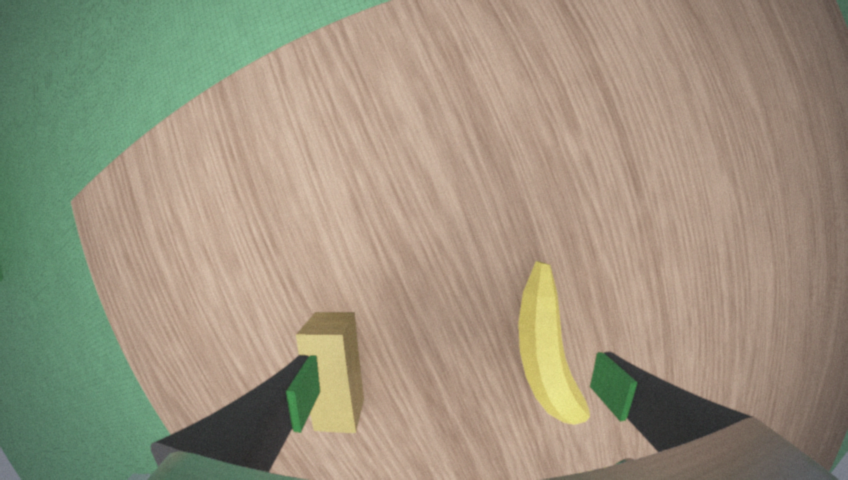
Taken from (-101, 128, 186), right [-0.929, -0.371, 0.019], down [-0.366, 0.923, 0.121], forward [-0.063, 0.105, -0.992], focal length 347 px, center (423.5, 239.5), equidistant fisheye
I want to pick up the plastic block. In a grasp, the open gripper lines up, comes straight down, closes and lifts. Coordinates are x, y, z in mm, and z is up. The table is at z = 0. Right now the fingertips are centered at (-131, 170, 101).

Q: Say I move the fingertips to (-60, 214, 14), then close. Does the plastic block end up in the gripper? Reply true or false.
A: false
